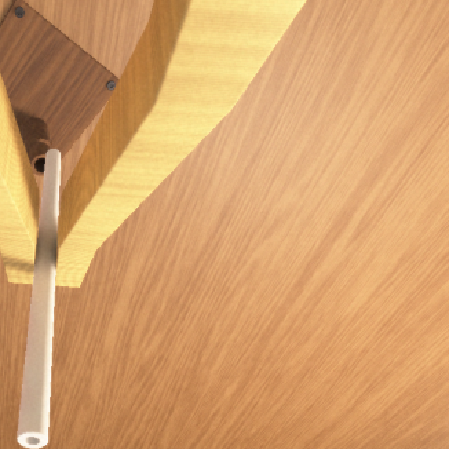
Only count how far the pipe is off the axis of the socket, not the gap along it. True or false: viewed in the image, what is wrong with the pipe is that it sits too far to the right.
True

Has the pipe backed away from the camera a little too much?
No

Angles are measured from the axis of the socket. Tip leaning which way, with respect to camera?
Away from the camera.

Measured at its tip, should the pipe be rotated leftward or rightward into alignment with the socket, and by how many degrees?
Leftward, 8.5°

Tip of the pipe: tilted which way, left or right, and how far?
8.5° to the right

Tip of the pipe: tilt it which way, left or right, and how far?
8.5° to the left
